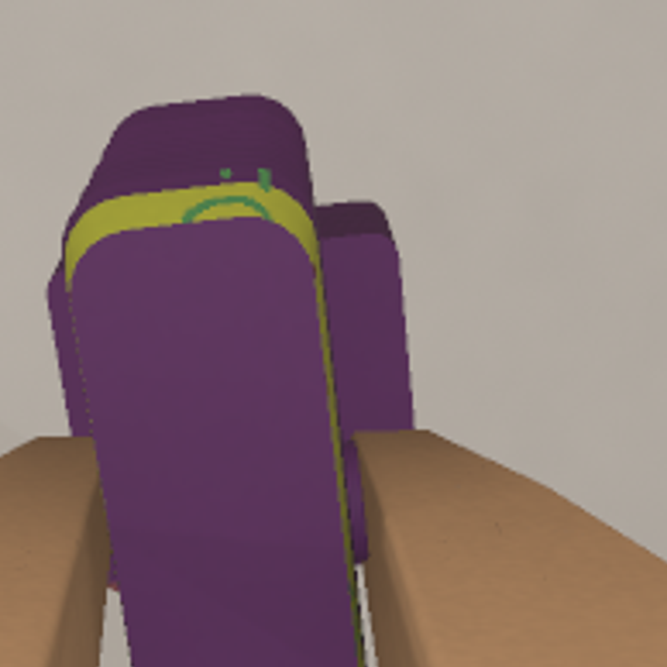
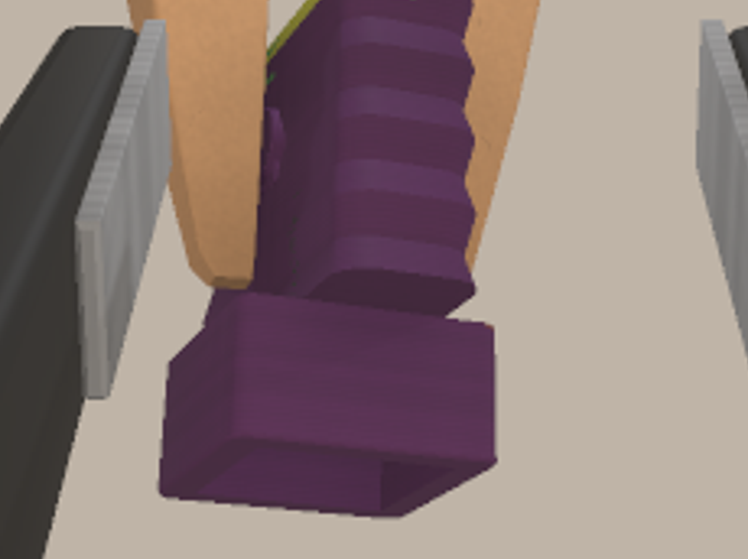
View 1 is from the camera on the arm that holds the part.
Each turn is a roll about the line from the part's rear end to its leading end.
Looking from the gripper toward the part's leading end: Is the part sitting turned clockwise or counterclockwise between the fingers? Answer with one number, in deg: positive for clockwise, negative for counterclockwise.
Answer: -6
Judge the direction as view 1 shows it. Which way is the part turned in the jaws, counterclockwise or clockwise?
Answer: counterclockwise
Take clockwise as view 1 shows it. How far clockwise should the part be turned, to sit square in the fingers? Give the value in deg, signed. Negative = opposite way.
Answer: +6
